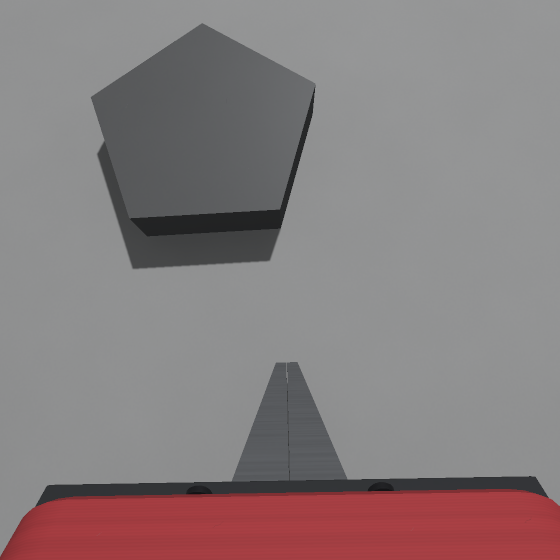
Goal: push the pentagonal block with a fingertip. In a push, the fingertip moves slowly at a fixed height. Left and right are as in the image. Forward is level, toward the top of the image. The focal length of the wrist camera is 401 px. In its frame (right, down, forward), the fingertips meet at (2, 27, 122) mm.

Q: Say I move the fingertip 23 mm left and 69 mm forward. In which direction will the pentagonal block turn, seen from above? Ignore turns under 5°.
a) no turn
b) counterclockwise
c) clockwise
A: a

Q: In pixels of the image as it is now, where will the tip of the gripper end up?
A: (219, 166)

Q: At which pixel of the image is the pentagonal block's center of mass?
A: (208, 137)

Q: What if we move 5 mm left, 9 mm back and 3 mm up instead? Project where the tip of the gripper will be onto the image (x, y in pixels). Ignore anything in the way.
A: (271, 399)
